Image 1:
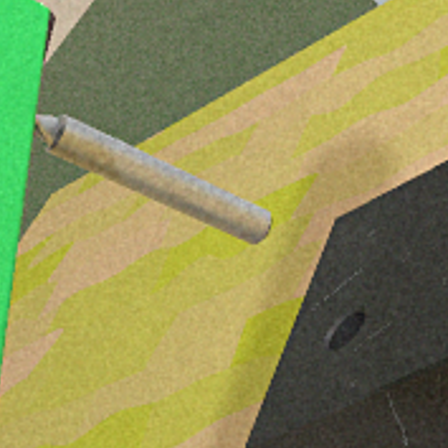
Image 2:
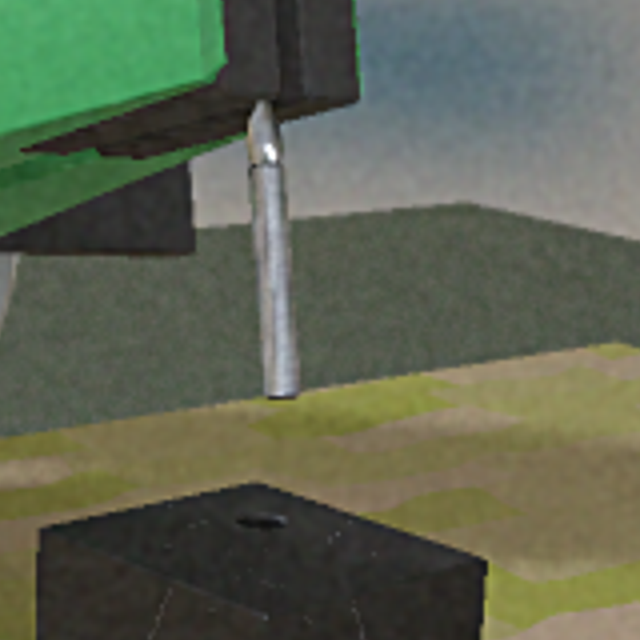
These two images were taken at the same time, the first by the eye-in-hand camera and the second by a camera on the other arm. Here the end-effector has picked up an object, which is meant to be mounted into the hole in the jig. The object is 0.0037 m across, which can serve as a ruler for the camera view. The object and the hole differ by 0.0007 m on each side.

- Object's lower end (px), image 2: [283, 399]
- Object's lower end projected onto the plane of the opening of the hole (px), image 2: [277, 526]
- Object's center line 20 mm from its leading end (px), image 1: [85, 146]
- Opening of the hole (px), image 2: [261, 520]
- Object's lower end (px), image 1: [262, 229]
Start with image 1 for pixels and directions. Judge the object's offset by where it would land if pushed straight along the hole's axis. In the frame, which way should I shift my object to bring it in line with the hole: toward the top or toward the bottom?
bottom
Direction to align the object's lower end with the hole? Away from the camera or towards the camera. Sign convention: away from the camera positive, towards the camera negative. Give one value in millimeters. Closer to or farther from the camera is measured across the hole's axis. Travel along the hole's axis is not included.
-1.7
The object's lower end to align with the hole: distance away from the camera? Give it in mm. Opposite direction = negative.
-1.7
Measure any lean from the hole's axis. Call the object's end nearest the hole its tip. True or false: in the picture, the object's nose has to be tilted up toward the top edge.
False
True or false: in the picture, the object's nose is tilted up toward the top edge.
True
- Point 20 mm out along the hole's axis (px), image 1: [207, 199]
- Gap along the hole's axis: 13.2 mm
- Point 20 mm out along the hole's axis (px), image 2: [270, 328]
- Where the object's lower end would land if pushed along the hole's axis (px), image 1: [350, 312]
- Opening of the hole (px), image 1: [345, 328]
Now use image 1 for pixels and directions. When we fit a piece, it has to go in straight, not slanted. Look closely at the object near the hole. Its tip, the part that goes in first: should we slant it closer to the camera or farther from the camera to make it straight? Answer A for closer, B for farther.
A
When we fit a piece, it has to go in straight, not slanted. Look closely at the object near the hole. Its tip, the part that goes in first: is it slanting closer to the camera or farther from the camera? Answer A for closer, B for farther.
B
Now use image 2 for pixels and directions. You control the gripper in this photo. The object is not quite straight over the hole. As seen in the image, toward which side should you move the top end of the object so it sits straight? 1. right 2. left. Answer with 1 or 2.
1
